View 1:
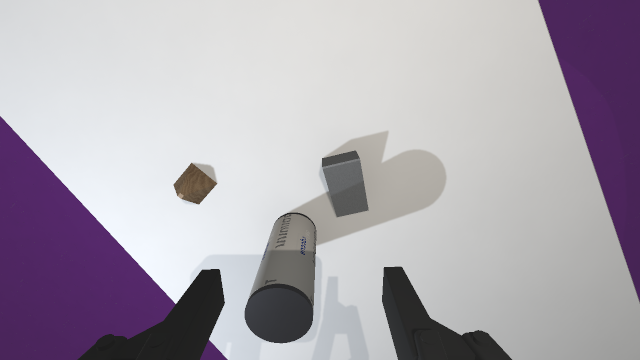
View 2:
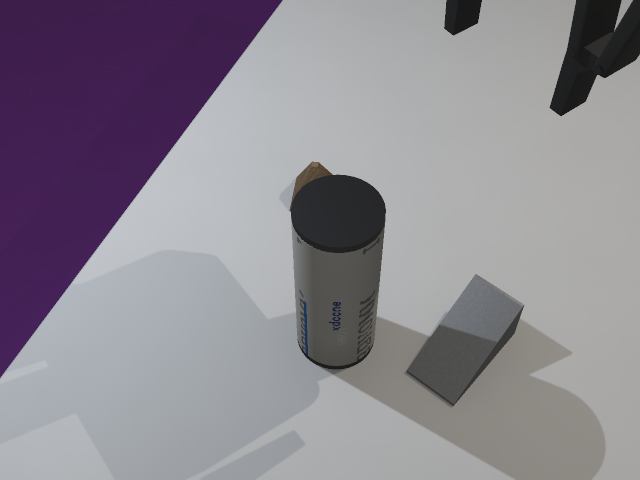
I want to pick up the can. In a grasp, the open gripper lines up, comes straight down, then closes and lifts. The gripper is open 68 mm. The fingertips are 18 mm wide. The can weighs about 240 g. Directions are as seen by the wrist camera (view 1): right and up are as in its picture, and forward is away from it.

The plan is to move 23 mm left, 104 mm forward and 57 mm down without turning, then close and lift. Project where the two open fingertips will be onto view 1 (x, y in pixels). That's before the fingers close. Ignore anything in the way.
(237, 311) and (325, 310)

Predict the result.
It's held firmly, and lifts cleanly.
